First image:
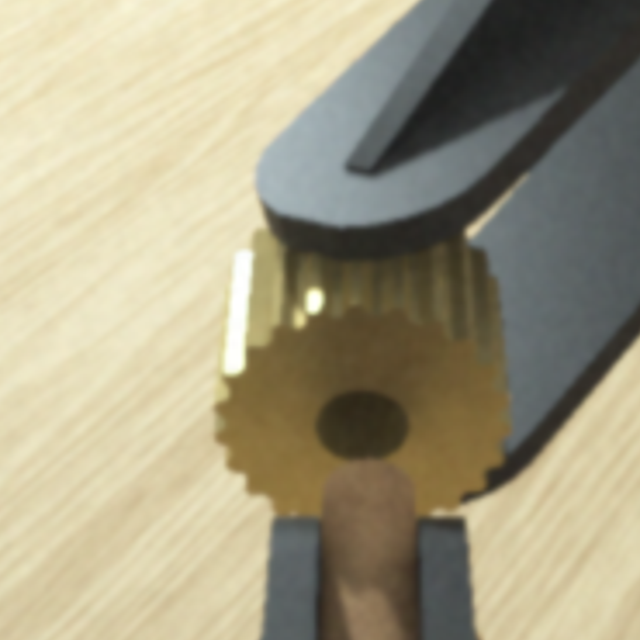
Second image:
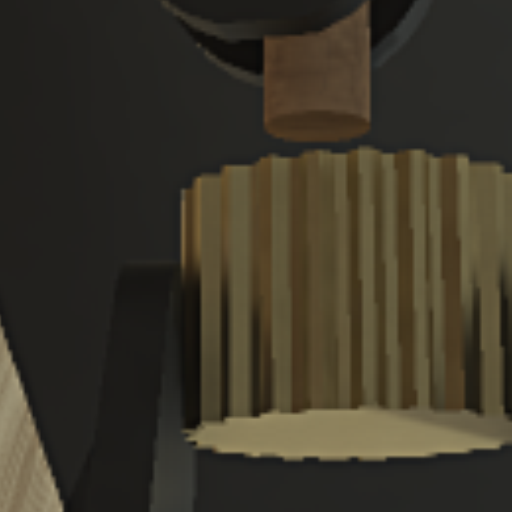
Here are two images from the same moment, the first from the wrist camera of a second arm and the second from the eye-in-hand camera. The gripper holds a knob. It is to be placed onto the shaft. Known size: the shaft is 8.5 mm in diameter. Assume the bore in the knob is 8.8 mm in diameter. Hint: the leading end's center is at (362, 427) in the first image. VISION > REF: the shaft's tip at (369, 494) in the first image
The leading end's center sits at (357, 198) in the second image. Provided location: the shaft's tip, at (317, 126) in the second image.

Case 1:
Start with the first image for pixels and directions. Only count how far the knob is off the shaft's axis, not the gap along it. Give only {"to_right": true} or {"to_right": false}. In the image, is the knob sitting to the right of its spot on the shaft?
{"to_right": false}
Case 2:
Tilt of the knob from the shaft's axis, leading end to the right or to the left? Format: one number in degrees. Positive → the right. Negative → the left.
0
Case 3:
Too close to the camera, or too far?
Too close.
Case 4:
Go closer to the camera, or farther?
Farther.
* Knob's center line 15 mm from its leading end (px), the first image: (362, 330)
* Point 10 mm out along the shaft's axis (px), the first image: (369, 424)
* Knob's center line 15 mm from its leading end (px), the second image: (360, 386)
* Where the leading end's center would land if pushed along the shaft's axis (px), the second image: (356, 126)
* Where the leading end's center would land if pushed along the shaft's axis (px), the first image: (362, 469)
